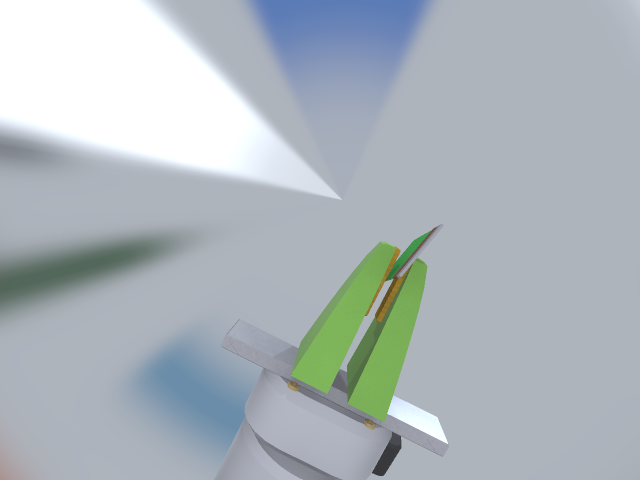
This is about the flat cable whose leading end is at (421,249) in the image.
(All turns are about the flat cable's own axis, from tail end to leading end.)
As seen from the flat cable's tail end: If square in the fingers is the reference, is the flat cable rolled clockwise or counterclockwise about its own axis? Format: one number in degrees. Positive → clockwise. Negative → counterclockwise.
-15
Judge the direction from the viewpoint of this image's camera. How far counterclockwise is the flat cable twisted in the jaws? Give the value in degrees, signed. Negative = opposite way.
-15
